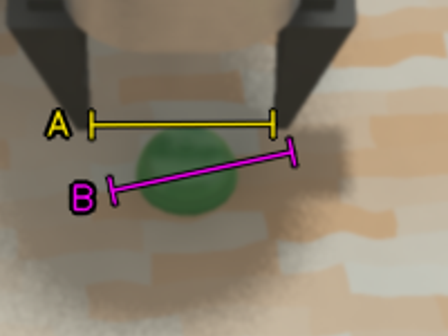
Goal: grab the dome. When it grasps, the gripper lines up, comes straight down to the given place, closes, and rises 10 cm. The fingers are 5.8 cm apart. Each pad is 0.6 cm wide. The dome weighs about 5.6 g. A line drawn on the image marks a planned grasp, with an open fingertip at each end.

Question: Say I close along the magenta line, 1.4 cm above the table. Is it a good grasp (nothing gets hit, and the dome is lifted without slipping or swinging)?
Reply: No.
